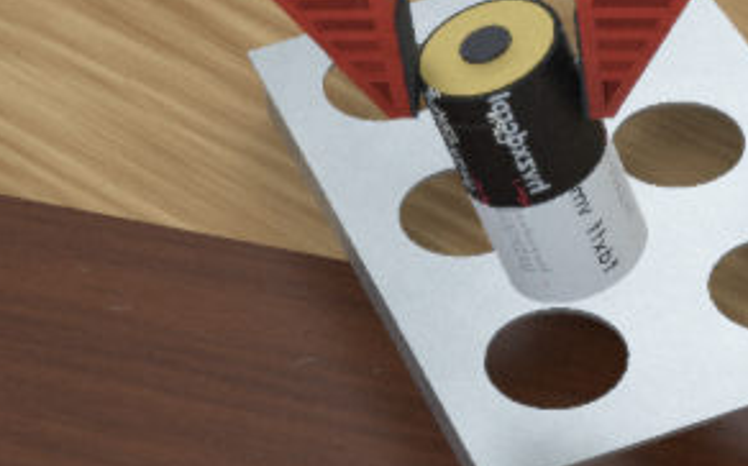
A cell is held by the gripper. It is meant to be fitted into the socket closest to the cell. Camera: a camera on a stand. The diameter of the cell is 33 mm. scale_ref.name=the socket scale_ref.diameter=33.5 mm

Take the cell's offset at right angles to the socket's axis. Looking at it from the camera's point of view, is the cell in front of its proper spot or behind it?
front

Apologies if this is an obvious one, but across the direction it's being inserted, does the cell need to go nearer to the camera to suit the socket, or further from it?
further

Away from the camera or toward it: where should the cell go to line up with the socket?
Away from it

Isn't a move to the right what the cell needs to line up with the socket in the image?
No

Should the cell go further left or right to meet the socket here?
left

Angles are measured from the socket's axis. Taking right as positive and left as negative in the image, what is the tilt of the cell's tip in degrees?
15°

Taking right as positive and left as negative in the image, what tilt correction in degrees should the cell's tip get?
-15°
